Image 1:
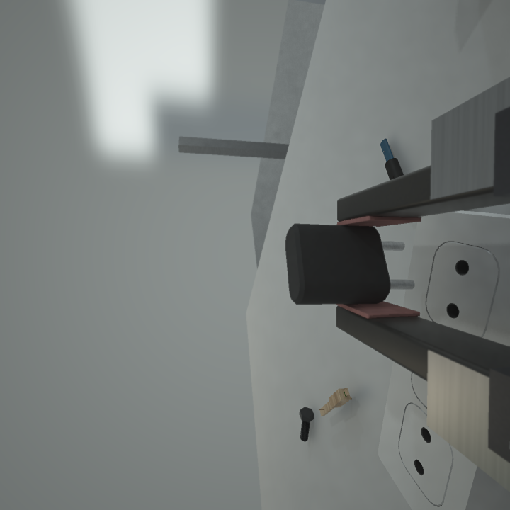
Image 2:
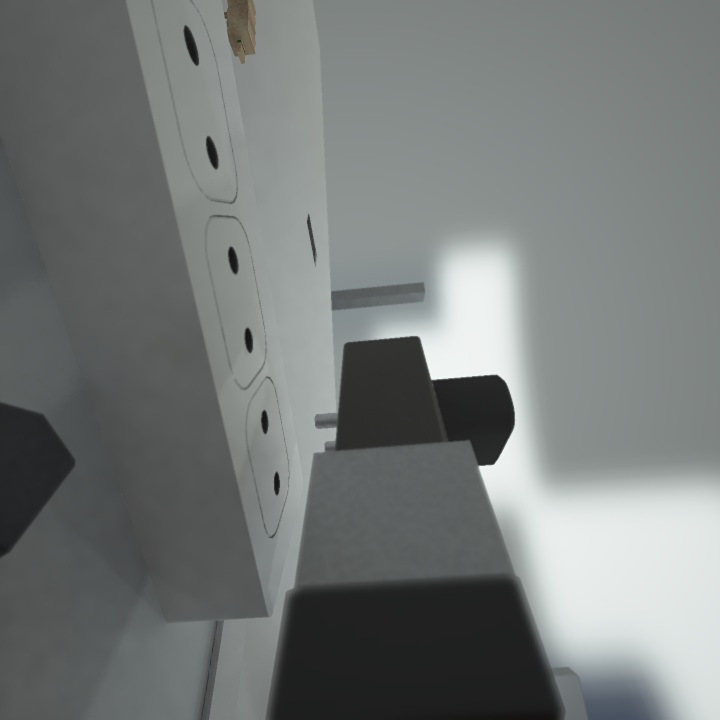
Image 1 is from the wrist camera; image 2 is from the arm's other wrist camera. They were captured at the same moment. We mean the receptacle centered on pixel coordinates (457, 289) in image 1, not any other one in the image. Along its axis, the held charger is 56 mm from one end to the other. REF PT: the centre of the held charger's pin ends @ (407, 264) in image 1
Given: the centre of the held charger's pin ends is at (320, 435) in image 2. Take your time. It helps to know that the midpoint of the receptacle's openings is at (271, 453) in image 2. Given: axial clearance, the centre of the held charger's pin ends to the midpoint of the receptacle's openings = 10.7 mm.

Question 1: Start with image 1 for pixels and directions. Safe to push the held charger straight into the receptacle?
Not yet. Roll the held charger 35.2 deg clockwise, as seen from its rear end. Move the held charger 11 mm toward the bottom of the picture and 15 mm to the near side. Then push it straight in.
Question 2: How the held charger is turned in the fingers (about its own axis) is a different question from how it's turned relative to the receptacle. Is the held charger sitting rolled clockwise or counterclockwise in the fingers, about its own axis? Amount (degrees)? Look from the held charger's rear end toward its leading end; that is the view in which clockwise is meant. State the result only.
counterclockwise, 23.3 deg
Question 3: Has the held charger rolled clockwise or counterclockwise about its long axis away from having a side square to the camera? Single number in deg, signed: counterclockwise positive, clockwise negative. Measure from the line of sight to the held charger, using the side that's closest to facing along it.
20.5
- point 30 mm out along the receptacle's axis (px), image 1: (391, 290)
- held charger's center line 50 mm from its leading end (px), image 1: (304, 263)
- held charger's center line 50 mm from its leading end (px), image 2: (480, 422)
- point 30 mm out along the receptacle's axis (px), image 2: (382, 444)
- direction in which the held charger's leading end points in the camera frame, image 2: [-1.00, 0.09, 0.03]
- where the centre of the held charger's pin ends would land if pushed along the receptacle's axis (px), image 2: (287, 438)
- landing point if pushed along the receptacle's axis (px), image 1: (427, 264)
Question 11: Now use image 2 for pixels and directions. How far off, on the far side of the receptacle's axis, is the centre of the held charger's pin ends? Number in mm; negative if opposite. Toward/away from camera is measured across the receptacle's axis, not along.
19
